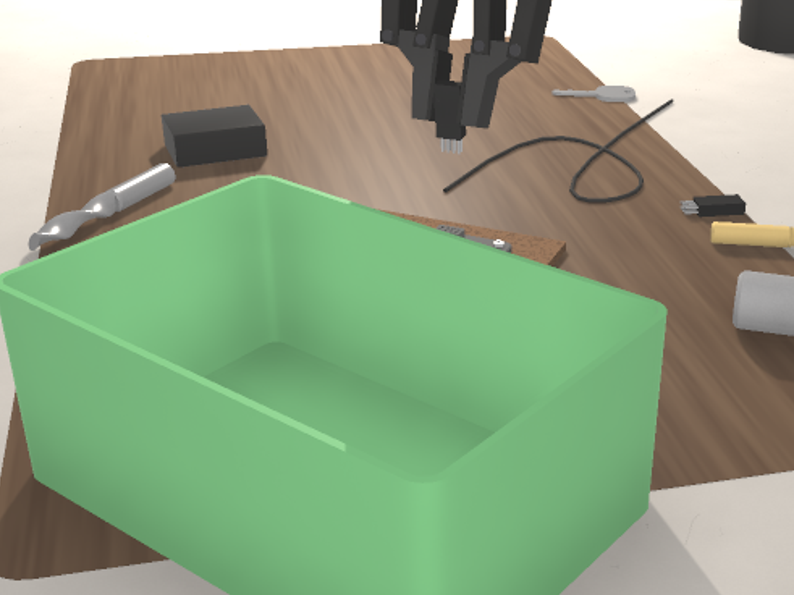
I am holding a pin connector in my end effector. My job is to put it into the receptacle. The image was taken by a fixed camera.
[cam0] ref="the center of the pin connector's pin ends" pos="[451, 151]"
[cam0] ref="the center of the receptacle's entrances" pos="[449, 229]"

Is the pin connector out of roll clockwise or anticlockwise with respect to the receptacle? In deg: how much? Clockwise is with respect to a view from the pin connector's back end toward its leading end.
Hard to tell from this view: probably between 26.0 degrees clockwise and 11.0 degrees anticlockwise. I'd look again from closer, or from another side.

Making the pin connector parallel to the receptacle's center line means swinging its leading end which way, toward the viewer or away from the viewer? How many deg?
3.5 degrees toward

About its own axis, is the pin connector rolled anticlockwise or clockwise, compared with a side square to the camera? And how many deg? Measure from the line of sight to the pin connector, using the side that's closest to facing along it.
Can't tell exactly from this view: somewhere between 51.0 degrees clockwise and 14.0 degrees clockwise. I'd look again from closer, or from another side.

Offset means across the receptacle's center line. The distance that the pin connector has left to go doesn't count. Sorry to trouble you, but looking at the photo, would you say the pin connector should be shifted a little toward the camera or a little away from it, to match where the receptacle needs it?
toward

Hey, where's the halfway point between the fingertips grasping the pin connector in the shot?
[450, 123]

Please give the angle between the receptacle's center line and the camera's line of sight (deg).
66.1

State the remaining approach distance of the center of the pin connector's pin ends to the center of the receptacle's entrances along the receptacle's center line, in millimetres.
34.2 mm

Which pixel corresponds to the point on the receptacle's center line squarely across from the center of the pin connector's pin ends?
[449, 154]

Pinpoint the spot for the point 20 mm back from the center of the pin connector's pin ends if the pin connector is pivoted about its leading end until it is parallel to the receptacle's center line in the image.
[451, 105]

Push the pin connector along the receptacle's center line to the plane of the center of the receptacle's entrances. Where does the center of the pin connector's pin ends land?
[452, 226]
